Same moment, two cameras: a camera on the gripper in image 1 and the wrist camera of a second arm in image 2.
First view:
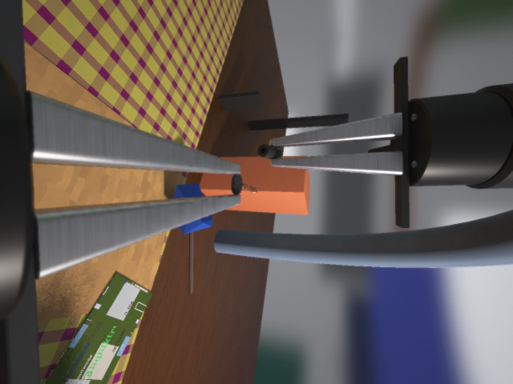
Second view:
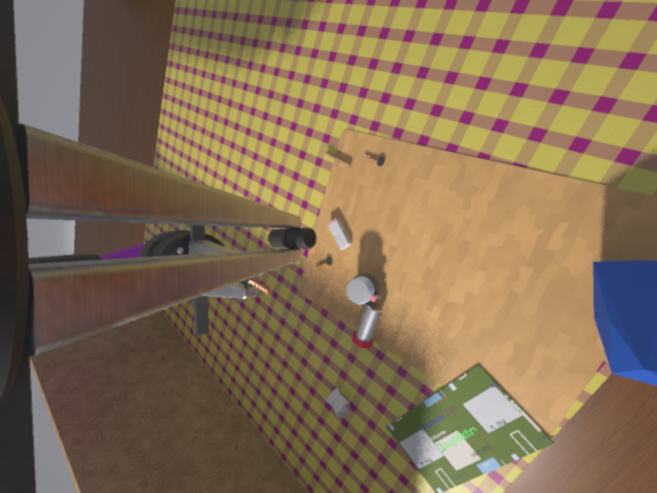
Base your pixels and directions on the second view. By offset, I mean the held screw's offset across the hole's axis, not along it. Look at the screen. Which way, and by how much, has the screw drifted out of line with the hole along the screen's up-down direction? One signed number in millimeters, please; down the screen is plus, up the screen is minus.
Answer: +32 mm
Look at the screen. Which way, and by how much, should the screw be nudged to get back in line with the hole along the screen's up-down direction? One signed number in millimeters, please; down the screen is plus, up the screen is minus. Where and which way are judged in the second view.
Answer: -32 mm
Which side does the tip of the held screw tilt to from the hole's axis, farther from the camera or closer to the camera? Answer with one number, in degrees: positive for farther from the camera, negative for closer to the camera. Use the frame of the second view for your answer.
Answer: +2
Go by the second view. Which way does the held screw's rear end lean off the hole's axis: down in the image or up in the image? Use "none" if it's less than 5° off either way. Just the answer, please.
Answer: up
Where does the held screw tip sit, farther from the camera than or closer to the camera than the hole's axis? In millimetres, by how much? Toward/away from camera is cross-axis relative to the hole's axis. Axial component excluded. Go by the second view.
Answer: farther, 8 mm
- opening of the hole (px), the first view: (263, 150)
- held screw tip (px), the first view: (255, 190)
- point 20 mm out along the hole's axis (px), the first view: (251, 147)
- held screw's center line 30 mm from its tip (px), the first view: (234, 183)
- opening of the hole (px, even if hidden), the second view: (275, 238)
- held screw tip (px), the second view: (269, 291)
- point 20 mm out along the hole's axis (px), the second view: (257, 238)
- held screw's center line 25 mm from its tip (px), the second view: (249, 279)
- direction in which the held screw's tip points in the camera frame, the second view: [0.70, 0.21, -0.69]
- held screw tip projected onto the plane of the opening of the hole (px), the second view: (279, 293)
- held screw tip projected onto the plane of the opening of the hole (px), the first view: (261, 190)
